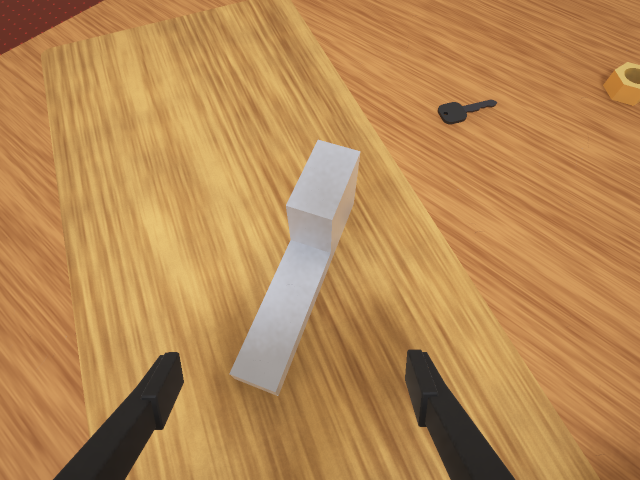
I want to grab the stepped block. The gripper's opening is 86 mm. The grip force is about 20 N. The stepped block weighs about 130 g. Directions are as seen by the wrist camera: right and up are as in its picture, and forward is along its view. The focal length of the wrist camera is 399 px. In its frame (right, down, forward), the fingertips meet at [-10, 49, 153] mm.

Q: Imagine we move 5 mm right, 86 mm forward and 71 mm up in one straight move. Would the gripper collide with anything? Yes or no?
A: No

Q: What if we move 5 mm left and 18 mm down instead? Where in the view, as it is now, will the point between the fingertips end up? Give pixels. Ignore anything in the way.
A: [282, 412]

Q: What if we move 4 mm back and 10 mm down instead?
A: [293, 396]

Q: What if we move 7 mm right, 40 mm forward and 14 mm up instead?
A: [314, 312]

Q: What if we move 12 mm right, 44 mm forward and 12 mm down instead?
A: [323, 362]
